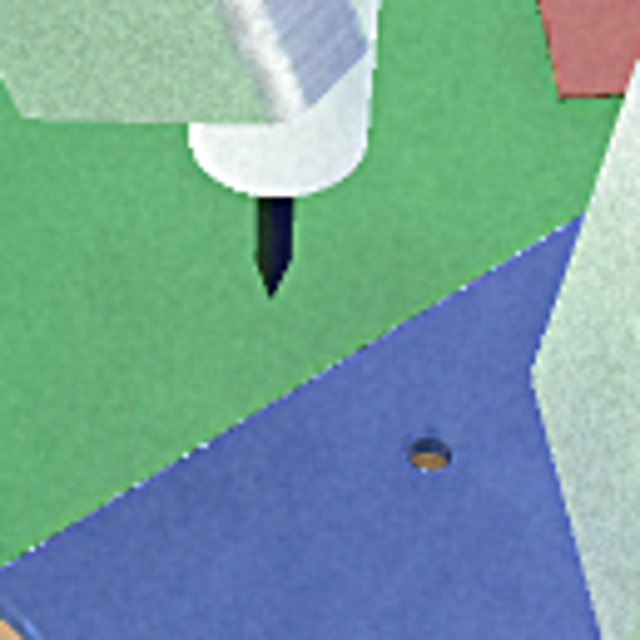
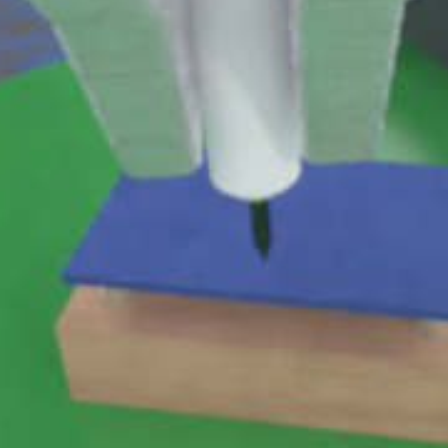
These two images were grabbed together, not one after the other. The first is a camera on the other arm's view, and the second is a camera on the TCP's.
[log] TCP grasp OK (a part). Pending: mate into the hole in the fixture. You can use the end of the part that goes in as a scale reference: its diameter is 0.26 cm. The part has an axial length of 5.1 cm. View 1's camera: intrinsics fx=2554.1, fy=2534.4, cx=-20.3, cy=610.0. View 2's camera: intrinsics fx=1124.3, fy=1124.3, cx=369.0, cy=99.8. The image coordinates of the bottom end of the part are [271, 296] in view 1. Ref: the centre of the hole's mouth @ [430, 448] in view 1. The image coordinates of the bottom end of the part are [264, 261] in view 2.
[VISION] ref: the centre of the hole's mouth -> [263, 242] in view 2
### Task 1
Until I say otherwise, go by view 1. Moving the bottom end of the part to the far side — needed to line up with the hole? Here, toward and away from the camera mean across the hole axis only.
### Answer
no

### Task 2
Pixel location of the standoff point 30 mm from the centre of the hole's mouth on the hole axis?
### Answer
[472, 126]

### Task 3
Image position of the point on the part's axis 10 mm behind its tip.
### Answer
[276, 191]

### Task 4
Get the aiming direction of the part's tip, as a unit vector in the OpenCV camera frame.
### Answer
[0.06, 0.60, 0.80]

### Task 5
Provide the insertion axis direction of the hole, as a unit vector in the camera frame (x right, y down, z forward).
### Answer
[0.06, 0.60, 0.80]

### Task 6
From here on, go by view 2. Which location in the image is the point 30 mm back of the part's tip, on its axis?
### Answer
[245, 67]

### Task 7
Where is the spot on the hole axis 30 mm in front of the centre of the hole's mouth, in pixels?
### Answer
[245, 66]

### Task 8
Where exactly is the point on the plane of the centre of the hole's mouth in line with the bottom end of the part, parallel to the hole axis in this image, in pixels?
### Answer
[268, 303]

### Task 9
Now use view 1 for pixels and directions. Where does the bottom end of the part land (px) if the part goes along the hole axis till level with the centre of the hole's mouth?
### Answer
[267, 370]

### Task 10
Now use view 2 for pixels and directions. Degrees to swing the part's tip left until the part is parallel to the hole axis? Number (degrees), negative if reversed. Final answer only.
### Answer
0

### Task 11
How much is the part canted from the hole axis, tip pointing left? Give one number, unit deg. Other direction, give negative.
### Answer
0
